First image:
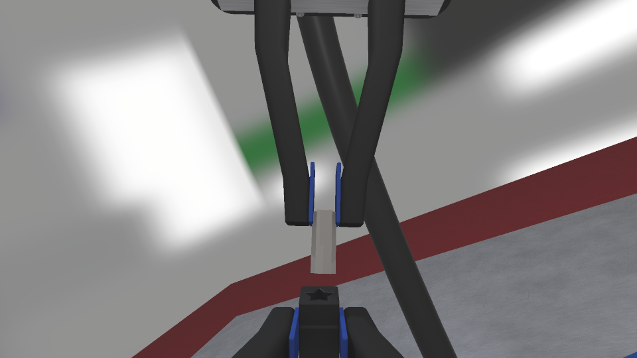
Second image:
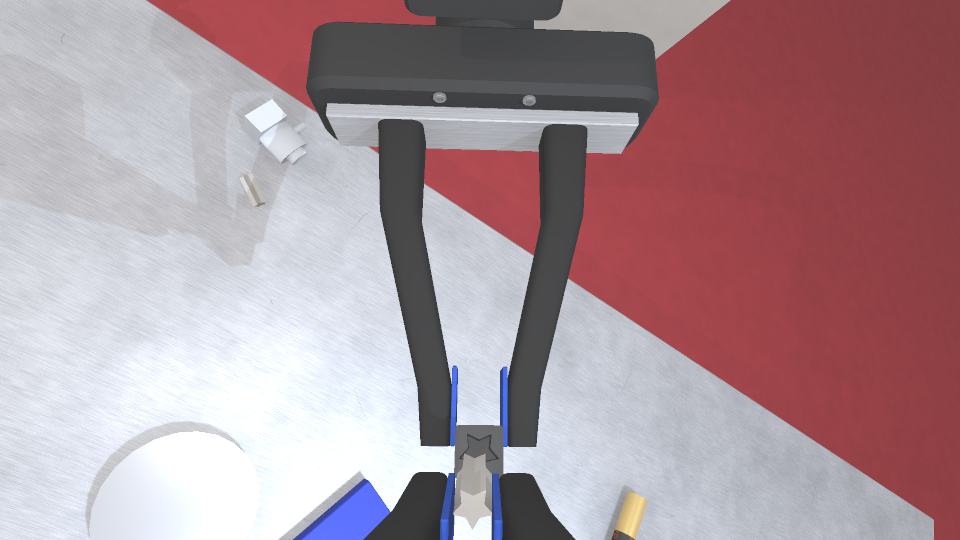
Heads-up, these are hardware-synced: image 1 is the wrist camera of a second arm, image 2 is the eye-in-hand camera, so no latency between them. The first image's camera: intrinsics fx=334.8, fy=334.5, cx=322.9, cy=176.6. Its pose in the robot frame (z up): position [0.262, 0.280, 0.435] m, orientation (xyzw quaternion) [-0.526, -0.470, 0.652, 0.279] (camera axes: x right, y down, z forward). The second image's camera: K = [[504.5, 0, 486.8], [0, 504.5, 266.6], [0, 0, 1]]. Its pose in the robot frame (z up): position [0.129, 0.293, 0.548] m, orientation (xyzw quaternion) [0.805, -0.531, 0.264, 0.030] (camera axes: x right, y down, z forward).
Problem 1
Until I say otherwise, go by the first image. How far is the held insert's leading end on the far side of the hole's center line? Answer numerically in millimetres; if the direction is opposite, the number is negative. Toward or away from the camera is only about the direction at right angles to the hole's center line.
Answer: 5.0
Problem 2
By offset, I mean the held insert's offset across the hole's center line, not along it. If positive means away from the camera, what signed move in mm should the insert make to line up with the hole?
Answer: -5.0 mm
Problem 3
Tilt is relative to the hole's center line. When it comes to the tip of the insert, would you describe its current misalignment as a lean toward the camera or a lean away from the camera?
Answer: Toward
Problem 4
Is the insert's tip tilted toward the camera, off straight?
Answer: Yes.
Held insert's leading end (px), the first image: (323, 273)
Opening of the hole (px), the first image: (319, 294)
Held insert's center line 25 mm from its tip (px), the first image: (324, 214)
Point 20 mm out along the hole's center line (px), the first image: (319, 246)
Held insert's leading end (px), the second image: (474, 468)
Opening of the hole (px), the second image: (479, 451)
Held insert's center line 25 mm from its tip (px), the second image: (472, 505)
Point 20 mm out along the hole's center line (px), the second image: (480, 450)
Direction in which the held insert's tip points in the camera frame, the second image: [-0.01, 0.02, 1.00]
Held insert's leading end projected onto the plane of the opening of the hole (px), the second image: (474, 468)
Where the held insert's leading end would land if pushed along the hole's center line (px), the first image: (323, 289)
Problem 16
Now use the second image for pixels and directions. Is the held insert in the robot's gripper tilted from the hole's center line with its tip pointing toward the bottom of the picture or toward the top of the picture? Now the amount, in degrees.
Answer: Up, 20°
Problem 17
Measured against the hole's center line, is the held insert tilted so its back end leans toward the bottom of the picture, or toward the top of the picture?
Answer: Down
